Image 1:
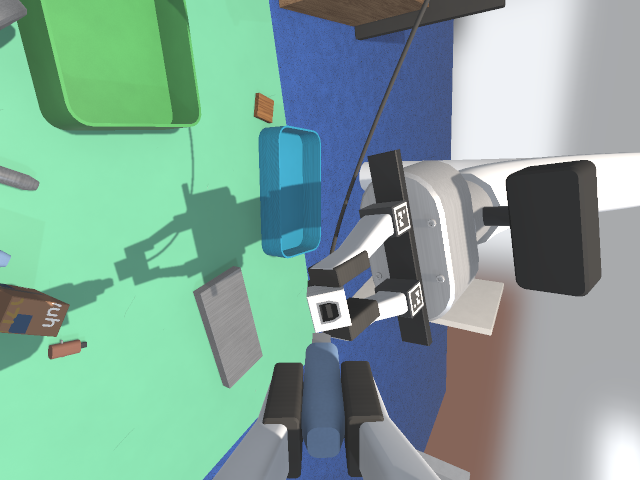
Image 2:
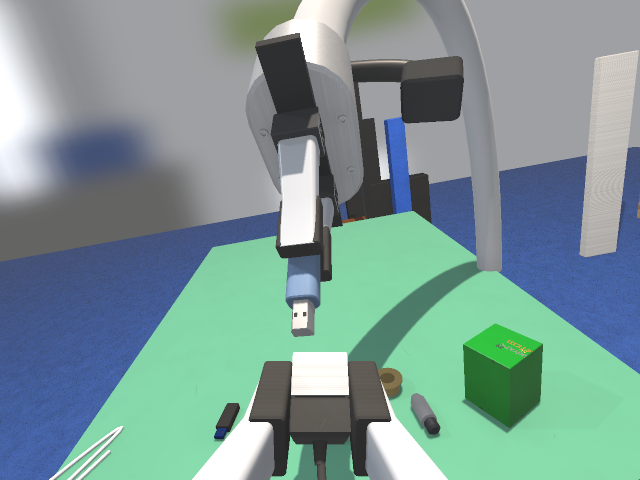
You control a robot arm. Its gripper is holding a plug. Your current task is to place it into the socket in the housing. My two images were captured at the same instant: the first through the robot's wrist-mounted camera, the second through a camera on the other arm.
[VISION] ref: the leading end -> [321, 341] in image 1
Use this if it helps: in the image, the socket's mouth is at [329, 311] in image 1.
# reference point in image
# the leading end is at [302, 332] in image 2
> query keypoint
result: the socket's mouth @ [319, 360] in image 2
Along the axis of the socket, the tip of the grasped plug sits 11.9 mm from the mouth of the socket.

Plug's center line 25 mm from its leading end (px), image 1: [322, 378]
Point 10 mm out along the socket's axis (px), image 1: [330, 321]
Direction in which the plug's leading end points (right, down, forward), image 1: [-0.01, -0.21, 0.98]
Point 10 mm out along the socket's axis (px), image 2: [319, 332]
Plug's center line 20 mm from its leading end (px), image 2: [303, 286]
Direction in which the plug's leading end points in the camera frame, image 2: [0.00, 0.79, -0.61]
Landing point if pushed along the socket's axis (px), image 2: [300, 365]
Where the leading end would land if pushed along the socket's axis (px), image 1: [321, 327]
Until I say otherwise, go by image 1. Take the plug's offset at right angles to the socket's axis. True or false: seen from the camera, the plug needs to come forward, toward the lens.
True
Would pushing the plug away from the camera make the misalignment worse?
Yes
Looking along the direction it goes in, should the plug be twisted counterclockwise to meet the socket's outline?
Yes.
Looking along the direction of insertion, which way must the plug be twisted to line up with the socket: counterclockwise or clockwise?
counterclockwise
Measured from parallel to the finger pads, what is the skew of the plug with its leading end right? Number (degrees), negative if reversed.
0.1
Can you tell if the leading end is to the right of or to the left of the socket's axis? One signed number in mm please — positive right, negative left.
-4
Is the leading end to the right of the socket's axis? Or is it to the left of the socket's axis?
Left
